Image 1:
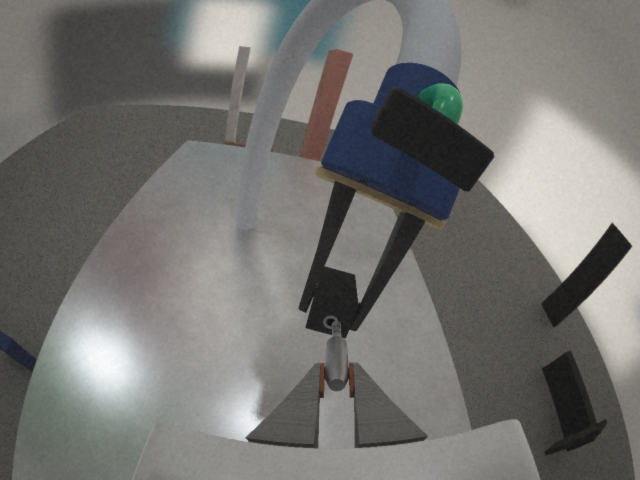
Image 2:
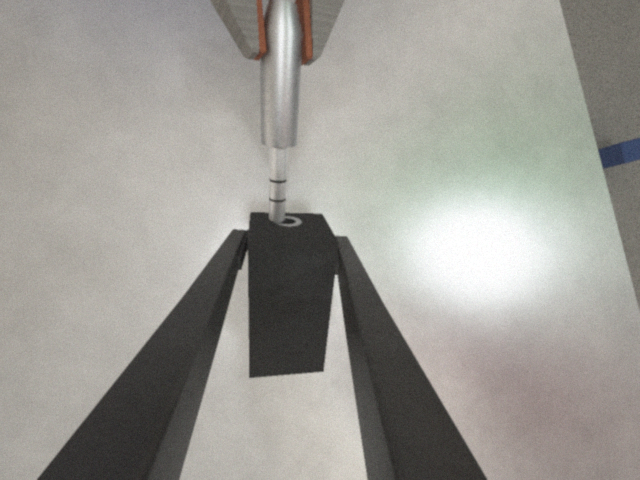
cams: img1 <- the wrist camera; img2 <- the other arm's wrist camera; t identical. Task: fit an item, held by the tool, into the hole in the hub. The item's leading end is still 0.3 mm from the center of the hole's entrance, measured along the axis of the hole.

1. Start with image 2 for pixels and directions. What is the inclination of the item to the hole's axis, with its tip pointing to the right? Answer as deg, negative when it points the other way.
0

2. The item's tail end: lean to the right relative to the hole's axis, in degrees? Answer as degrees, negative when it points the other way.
0

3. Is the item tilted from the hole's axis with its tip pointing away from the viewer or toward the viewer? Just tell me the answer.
away

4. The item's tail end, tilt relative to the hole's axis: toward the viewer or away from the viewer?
toward

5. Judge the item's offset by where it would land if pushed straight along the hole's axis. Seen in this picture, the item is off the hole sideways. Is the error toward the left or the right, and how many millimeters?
Toward the left, 4.2 mm

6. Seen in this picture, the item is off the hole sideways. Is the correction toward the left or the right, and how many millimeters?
Toward the right, 4.2 mm
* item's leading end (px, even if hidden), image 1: x=336, y=323
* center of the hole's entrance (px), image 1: x=330, y=322
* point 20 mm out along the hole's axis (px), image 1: x=329, y=337
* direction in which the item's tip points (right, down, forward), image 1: [0.06, -0.15, 0.99]
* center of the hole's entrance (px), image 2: x=287, y=221
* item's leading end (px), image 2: x=276, y=220
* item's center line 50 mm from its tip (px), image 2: x=280, y=79
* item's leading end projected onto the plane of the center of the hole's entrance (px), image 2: x=276, y=221
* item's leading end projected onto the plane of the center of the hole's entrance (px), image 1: x=336, y=323

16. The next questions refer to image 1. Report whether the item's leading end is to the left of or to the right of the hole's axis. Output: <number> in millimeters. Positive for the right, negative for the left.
4.1

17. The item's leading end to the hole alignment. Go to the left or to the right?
left
